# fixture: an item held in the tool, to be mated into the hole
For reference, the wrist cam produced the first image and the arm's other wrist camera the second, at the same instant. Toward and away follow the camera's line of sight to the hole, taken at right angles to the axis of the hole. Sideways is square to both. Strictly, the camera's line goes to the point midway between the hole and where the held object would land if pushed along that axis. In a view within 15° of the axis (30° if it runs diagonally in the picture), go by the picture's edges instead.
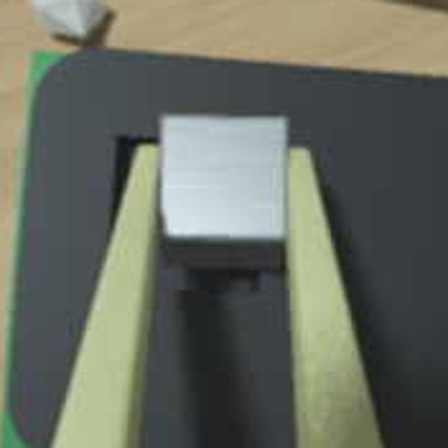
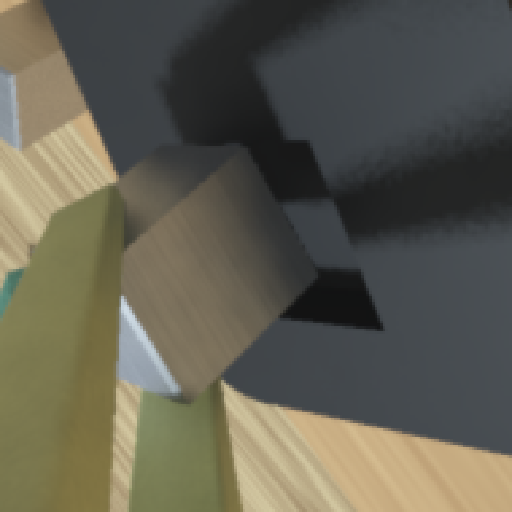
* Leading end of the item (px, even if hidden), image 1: (222, 213)
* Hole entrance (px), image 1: (186, 215)
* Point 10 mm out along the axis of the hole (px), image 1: (192, 209)
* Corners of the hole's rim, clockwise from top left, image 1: (116, 134), (265, 146), (258, 294), (105, 284)
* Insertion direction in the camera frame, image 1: [-0.14, 0.32, 0.94]
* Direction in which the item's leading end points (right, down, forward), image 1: [-0.01, 0.45, 0.89]
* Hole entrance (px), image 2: (272, 234)
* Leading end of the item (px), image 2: (240, 203)
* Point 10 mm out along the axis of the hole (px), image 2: (223, 273)
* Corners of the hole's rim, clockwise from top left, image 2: (170, 146), (308, 139), (385, 332), (241, 313)
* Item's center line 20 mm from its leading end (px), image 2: (131, 301)
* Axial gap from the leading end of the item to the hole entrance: 2.6 mm
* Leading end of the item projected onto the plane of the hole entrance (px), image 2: (253, 194)
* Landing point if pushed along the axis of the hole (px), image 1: (220, 214)
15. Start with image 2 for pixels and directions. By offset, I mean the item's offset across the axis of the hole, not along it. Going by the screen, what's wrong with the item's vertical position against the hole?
It's high
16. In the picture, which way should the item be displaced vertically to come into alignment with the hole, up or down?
Down
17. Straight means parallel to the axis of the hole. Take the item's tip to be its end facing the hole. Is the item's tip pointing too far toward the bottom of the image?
No
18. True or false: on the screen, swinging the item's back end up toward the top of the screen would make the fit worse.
False
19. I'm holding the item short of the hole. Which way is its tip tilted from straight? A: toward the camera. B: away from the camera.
A
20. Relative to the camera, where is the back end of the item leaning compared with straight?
Away from the camera
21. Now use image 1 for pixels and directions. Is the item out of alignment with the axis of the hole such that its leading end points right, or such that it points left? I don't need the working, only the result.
Right
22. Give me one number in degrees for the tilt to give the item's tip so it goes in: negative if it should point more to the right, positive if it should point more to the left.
+7°
